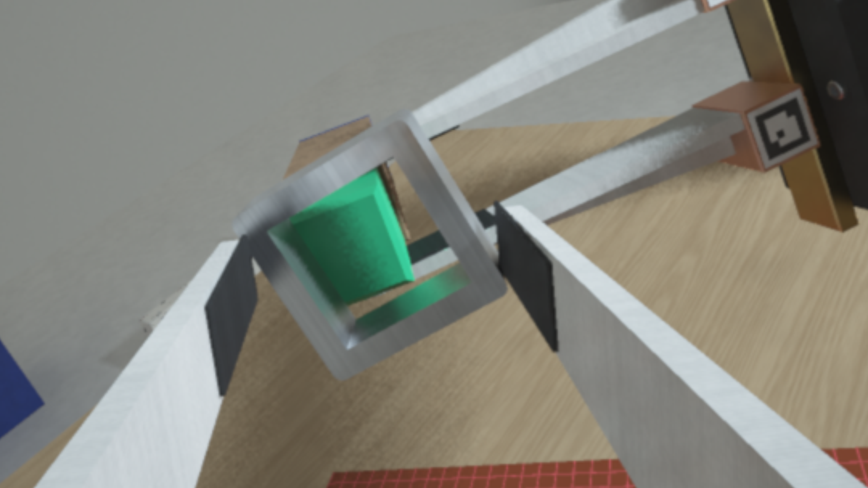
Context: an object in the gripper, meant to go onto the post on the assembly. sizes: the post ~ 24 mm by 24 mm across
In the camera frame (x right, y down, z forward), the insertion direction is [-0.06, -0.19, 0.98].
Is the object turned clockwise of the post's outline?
No.
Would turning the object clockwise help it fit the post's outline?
Yes.
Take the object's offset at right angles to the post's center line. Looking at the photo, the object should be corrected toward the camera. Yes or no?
No
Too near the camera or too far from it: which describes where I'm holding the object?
Too near the camera.
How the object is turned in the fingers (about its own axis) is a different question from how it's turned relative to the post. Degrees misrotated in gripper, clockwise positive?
-25.6°
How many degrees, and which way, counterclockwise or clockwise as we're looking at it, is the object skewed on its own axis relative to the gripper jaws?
25.6 degrees counterclockwise
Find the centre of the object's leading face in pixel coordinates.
[376, 233]
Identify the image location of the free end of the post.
[345, 254]
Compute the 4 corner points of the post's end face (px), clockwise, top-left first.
[283, 227], [373, 194], [406, 279], [318, 312]
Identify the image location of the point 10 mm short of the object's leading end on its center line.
[371, 249]
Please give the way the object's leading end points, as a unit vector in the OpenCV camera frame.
[0.08, -0.24, 0.97]
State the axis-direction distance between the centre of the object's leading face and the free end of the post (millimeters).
6.1
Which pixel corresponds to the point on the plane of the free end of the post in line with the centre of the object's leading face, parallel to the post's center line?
[375, 225]
